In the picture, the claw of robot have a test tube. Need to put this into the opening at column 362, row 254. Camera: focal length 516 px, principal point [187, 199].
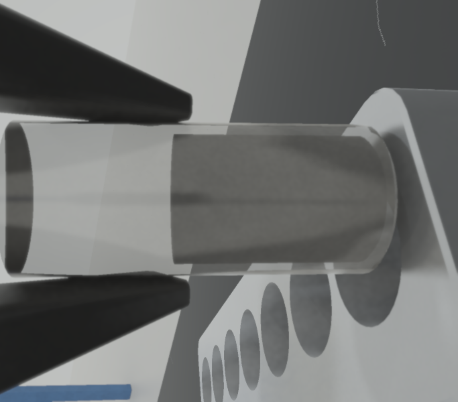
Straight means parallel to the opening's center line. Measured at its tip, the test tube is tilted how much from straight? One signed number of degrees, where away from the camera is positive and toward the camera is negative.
-3°

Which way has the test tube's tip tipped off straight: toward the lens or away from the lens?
Toward the lens, by 3°.

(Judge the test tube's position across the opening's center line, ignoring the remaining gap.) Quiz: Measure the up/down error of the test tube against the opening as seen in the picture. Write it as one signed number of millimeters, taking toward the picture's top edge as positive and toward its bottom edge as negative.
+10 mm

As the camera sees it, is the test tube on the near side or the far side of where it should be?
the near side

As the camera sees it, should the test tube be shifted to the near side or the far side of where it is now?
the far side
